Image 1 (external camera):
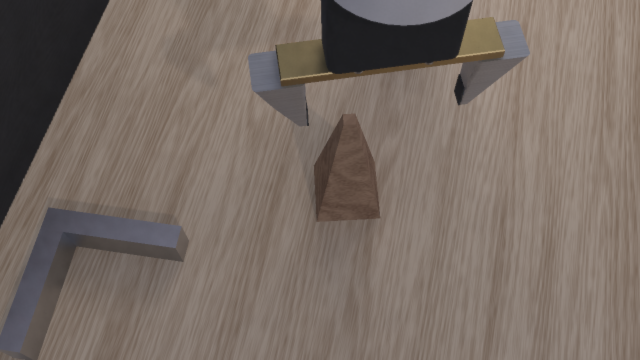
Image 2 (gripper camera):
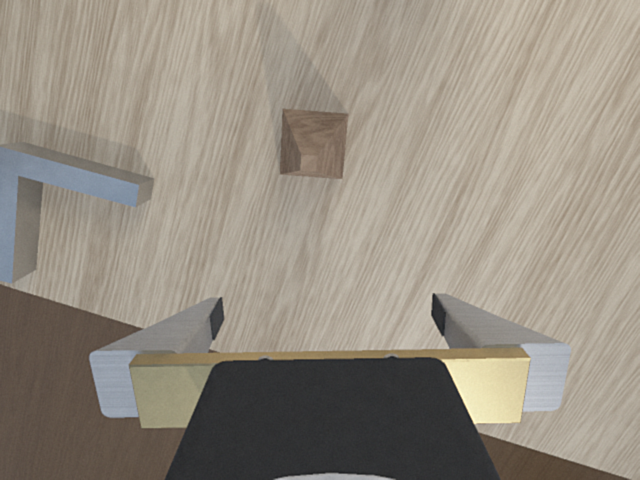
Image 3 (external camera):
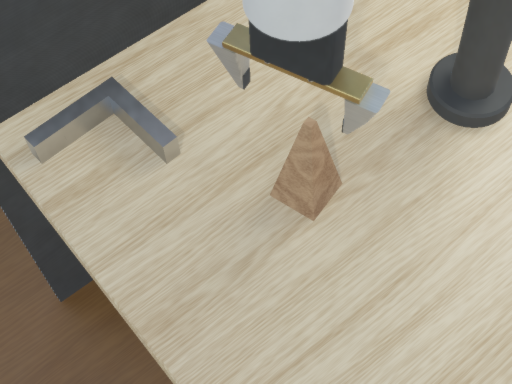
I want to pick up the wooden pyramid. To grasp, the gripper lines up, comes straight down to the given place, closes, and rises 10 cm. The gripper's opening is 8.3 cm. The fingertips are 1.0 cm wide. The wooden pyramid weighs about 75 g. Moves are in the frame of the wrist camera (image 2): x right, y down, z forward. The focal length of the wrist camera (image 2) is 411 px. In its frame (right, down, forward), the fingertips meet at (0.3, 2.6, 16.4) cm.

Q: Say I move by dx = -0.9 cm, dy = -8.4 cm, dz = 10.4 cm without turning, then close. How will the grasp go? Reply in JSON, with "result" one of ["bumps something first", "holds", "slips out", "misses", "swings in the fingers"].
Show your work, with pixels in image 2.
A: Open fingertips: (247, 153) and (374, 150)
Their height above the table: 7.0 cm
Way in: clear.
The fingers overlap it by 4.4 cm from their tips.
Width at the pads: 2.6 cm
Once gripped, the pads press on it about 10° from head-on.
Weight: about 75 g
Center of mass: (312, 148), 0.2 cm horizontally from the middle of where it's gripped
The pads can hold that.
Answer: {"result": "holds"}

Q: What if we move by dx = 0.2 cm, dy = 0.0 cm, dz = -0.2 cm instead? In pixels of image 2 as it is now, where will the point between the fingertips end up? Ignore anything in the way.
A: (333, 306)

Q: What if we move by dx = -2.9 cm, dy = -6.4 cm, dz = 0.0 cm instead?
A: (255, 146)
